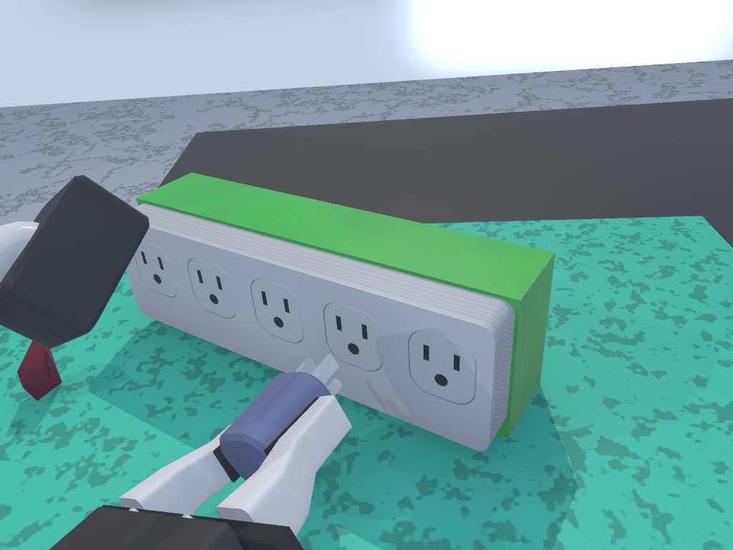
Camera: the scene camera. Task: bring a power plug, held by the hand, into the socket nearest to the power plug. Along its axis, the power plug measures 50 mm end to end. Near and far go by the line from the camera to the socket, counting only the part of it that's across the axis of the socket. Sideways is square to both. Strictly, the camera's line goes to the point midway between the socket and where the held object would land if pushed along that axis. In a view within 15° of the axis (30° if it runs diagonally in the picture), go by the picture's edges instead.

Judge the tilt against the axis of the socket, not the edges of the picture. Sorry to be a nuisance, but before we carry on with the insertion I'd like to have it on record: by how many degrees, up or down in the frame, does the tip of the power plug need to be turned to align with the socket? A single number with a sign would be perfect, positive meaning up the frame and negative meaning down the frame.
-4.4°
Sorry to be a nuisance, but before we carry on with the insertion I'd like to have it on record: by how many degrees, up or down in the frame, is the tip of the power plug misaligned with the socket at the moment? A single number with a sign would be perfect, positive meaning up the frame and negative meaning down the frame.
+4.4°
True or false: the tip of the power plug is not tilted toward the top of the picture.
False
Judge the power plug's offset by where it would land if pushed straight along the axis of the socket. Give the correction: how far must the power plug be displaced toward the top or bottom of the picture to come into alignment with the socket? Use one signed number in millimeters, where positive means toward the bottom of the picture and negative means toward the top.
-3.5 mm
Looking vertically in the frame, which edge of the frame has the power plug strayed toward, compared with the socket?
The bottom edge
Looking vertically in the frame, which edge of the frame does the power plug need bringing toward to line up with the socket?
The top edge
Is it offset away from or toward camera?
Away
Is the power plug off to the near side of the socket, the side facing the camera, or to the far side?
far
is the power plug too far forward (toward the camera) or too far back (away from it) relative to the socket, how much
too far back, 4.9 mm
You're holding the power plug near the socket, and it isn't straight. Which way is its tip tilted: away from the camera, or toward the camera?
toward
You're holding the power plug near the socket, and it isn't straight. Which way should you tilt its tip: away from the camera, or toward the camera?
away
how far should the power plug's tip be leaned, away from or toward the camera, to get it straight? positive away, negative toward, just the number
+3.5°
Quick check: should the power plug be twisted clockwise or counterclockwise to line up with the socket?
clockwise
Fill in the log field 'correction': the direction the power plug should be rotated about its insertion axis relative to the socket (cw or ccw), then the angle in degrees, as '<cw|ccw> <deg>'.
cw 29.1
